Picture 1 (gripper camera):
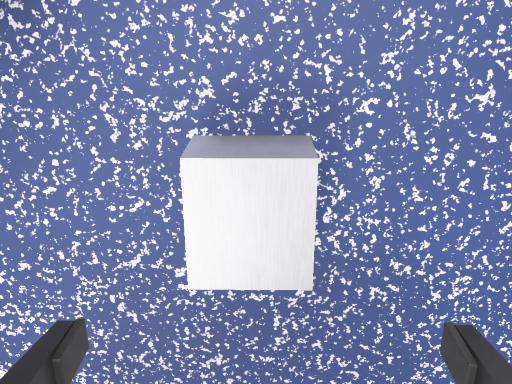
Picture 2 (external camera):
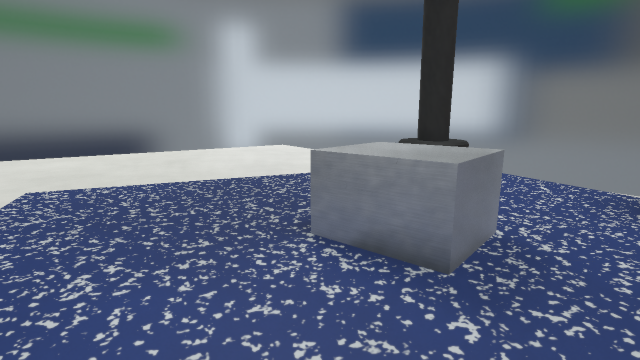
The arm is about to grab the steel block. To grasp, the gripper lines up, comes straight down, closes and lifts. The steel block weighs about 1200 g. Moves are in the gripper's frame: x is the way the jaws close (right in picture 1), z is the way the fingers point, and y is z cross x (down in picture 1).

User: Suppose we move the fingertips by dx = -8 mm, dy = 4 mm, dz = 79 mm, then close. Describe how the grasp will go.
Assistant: The fingers miss it, and close on air.

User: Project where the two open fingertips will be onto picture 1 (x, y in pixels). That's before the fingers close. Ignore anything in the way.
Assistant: (133, 228) and (361, 230)

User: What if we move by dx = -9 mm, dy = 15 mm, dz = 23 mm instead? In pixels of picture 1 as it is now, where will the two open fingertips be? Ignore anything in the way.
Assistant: (91, 324) and (385, 327)

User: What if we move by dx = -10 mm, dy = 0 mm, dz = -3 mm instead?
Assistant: (50, 339) and (410, 343)

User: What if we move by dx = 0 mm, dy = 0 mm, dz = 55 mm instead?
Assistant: (136, 245) and (392, 247)

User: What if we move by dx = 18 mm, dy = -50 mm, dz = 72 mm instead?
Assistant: (181, 111) and (442, 112)

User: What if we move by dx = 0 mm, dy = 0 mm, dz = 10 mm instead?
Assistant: (98, 312) and (430, 316)

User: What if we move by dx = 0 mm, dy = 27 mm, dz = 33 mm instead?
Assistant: (127, 336) and (400, 339)
